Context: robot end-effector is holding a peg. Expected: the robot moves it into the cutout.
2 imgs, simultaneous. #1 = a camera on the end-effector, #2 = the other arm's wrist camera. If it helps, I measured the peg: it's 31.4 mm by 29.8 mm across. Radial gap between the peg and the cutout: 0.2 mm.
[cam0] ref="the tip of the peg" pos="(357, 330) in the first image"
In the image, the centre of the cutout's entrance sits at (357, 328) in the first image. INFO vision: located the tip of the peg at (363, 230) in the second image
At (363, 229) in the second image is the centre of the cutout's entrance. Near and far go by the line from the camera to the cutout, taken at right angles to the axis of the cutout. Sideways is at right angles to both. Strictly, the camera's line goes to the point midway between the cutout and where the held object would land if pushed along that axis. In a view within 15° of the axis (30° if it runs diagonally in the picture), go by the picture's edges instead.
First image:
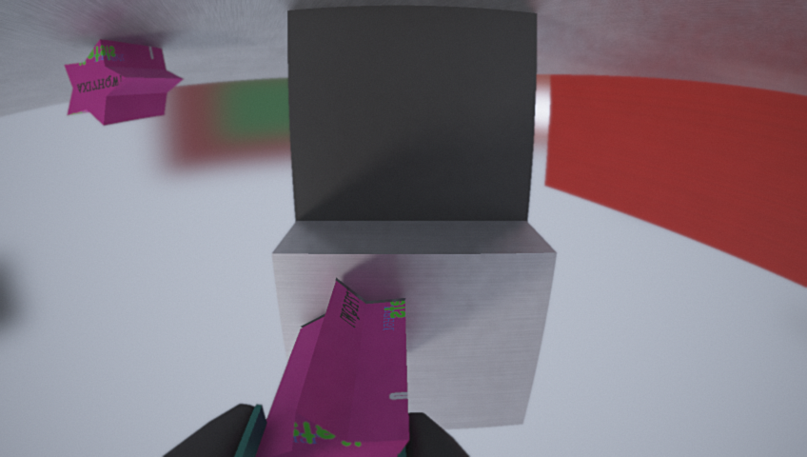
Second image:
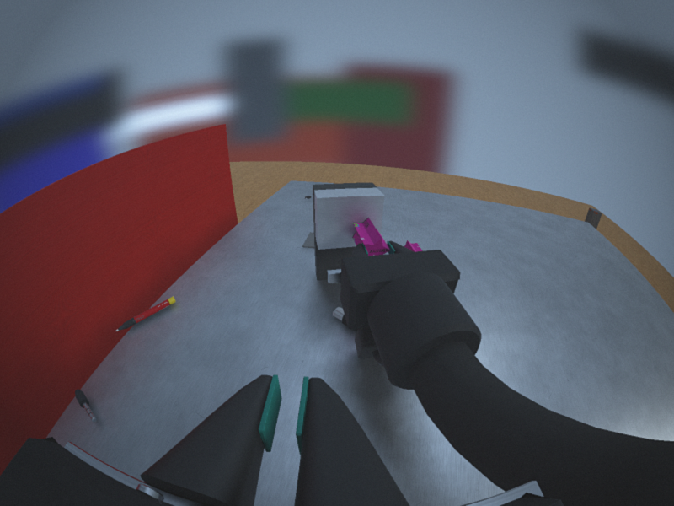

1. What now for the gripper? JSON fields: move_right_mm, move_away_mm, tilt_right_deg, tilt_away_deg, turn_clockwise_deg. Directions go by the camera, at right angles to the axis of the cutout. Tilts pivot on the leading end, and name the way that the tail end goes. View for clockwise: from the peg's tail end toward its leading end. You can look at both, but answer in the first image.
{"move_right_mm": 0.0, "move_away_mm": 0.0, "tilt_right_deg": 0, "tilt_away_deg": 0, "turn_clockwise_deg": 0}
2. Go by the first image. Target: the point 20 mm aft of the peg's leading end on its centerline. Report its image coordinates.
(350, 374)
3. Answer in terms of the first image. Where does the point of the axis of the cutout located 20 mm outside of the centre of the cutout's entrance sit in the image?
(350, 371)
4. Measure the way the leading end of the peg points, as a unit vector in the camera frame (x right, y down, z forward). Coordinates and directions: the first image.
[0.00, -0.31, 0.95]
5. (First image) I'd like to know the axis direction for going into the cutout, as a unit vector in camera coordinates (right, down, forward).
[0.00, -0.31, 0.95]
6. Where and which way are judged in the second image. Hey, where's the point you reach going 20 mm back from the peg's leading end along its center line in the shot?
(368, 237)
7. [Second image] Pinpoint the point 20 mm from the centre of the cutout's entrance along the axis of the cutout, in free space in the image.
(368, 237)
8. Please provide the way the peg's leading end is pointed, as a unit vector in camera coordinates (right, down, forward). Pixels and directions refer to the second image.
[-0.17, -0.52, 0.84]
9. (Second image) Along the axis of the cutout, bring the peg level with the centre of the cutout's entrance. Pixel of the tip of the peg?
(363, 229)
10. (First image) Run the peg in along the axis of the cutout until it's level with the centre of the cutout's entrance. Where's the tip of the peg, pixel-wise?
(357, 328)
